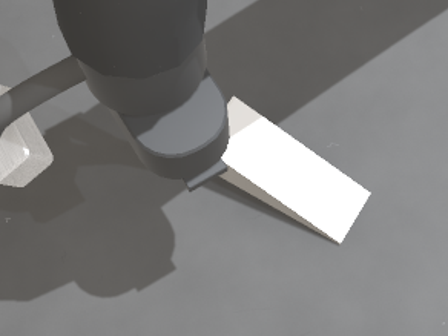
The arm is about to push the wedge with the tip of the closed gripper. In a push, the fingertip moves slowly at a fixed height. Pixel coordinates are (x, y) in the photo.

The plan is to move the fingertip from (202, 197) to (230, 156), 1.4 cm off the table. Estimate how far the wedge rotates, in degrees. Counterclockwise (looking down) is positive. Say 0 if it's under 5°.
-15
